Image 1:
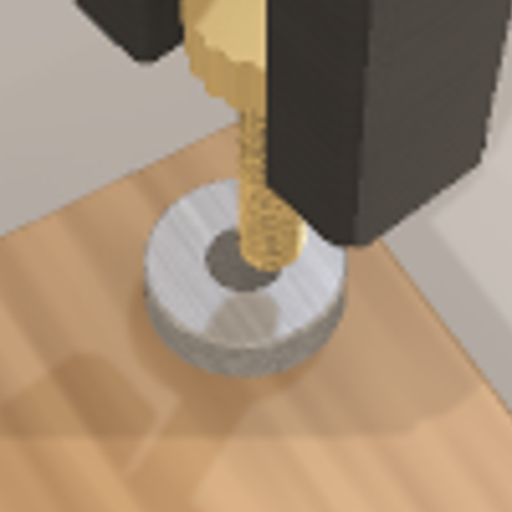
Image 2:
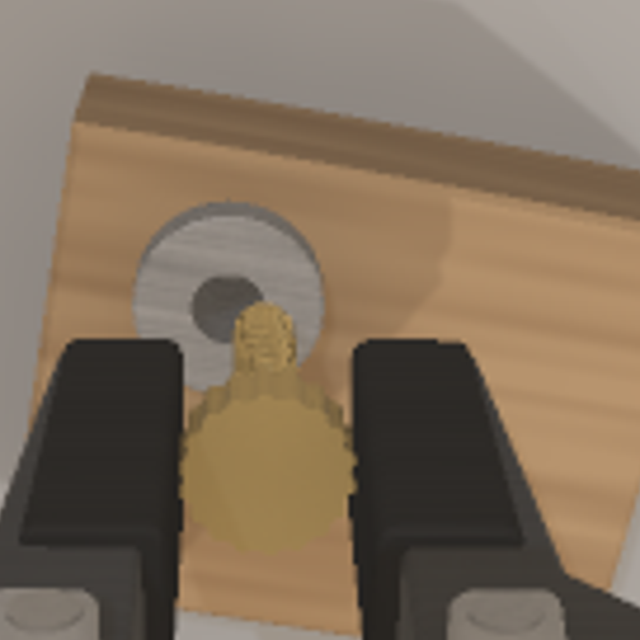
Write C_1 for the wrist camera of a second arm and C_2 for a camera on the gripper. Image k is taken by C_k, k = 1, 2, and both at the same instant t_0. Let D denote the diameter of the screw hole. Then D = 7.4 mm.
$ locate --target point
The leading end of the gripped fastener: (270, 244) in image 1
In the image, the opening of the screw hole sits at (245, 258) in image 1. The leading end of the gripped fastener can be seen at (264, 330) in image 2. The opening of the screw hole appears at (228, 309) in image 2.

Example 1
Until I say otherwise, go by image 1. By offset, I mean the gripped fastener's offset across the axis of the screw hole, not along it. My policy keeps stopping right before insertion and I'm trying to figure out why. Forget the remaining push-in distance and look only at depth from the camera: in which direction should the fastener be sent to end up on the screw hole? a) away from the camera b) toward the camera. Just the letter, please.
a
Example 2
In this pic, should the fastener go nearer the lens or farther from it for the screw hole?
Farther
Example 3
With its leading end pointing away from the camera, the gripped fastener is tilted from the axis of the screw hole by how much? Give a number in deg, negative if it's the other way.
0.0
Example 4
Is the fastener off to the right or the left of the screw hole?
It's off to the right.
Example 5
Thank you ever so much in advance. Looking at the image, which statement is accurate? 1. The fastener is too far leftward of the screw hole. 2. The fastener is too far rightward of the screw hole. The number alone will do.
2
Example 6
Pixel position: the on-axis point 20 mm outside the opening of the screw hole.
(245, 118)
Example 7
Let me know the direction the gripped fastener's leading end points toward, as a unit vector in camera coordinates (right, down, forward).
[0.02, 0.40, 0.91]
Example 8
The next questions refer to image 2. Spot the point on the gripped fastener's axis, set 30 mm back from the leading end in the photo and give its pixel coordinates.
(267, 465)
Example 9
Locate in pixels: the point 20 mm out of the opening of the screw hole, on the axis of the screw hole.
(226, 388)
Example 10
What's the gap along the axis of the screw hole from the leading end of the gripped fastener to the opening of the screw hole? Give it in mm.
5.8 mm
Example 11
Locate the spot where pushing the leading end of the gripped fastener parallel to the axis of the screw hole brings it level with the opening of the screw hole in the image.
(263, 309)
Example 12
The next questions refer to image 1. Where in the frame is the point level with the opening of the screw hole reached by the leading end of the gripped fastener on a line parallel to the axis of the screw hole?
(270, 282)
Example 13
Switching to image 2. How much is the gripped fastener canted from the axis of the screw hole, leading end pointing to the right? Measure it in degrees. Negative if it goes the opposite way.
0.0
